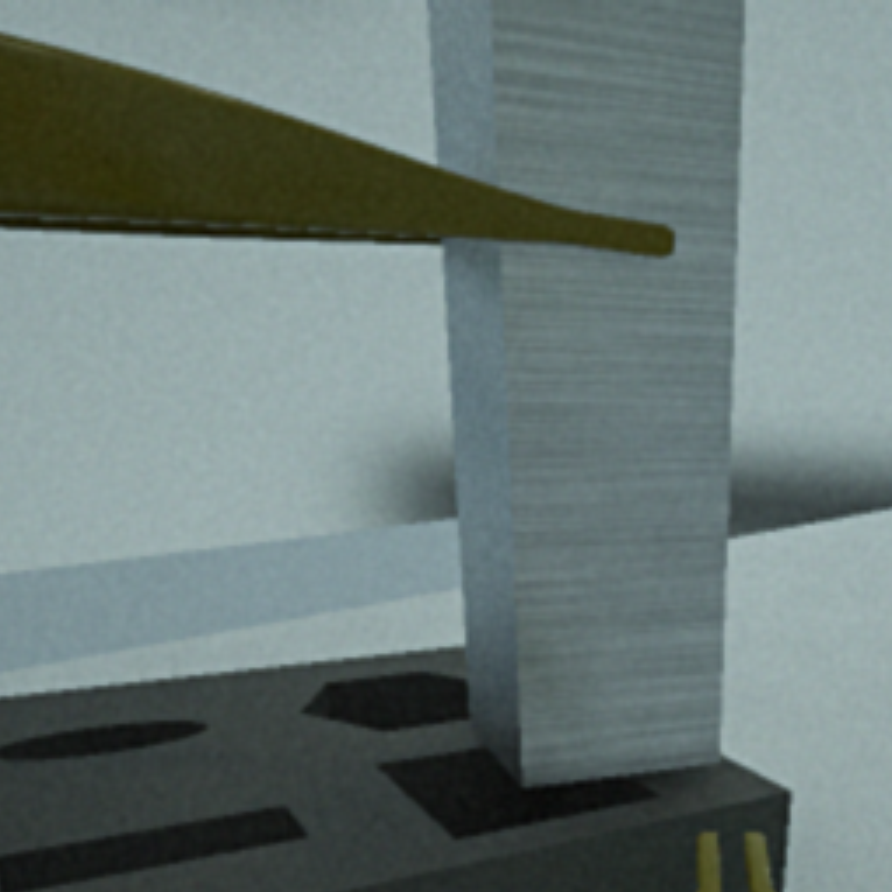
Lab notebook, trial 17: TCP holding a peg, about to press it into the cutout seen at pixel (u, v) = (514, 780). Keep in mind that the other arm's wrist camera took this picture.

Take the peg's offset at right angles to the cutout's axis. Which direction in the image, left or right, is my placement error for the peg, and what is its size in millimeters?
Right, 15.0 mm
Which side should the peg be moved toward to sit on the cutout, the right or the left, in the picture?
left
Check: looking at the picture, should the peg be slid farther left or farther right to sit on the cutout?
Farther left
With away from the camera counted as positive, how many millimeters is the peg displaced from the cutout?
14.6 mm
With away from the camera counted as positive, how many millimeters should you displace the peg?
-14.6 mm
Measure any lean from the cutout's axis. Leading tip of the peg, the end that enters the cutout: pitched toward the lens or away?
Toward the lens
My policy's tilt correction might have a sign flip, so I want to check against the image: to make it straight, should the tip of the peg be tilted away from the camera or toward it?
The tip should be tilted away from the camera.
